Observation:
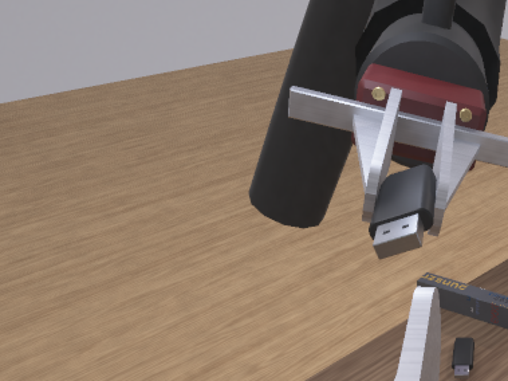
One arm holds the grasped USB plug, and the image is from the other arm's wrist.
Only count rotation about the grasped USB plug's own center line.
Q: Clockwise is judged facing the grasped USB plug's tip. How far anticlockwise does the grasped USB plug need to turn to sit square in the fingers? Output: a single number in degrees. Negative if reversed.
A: -31

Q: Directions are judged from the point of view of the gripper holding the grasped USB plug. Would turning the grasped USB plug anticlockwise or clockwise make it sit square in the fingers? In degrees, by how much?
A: 31° anticlockwise

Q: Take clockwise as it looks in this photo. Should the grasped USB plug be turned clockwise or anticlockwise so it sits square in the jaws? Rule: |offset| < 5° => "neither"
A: clockwise

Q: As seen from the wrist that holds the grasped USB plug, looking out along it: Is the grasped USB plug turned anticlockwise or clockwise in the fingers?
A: clockwise
